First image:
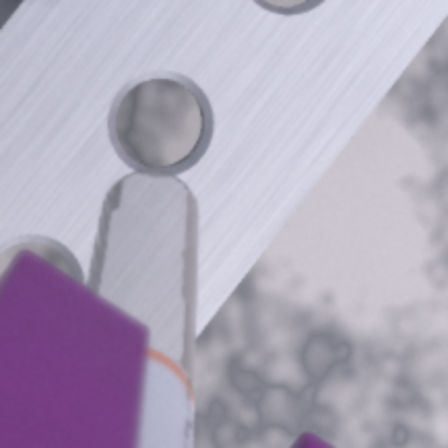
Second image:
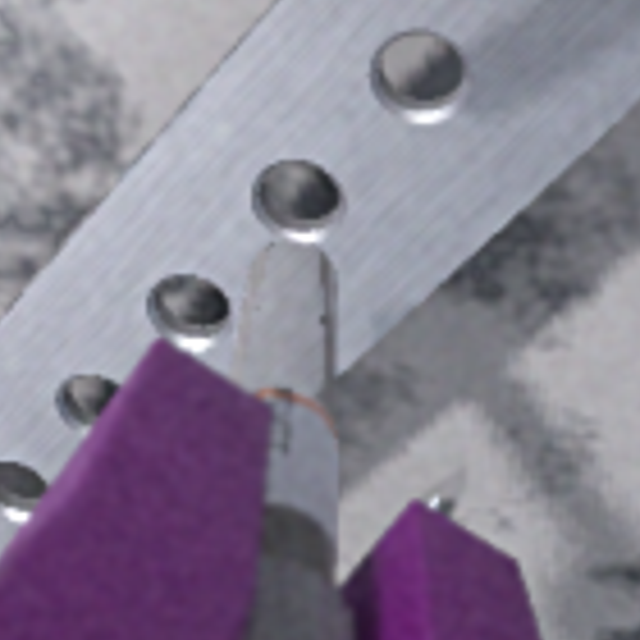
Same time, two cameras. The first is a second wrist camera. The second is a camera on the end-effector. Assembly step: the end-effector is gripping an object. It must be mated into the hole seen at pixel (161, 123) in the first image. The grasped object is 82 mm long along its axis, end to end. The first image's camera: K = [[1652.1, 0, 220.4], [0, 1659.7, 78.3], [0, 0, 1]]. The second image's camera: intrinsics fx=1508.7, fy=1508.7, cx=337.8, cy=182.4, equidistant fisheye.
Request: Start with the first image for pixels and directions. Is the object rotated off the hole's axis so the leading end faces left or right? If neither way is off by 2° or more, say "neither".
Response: Right
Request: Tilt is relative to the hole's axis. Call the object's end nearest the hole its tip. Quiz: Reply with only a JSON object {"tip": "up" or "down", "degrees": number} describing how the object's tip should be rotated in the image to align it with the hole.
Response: {"tip": "down", "degrees": 15}
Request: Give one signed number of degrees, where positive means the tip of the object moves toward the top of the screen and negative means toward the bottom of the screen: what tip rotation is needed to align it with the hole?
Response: -15
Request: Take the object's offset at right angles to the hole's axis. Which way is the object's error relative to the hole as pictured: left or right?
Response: Left
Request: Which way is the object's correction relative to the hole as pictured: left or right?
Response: Right
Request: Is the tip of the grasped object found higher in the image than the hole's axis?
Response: No
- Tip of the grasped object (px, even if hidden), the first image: (150, 213)
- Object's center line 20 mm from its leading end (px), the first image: (141, 293)
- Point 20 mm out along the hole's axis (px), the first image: (181, 133)
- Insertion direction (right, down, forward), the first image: [-0.14, -0.02, 0.99]
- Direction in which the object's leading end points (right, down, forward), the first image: [0.00, -0.28, 0.96]
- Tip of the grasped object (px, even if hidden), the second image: (292, 279)
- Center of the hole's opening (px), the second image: (298, 202)
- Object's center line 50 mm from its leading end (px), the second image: (273, 494)
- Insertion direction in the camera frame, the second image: [0.14, -0.51, 0.85]
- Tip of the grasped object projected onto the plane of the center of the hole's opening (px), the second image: (329, 153)
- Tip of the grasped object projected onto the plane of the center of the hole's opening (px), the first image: (126, 188)
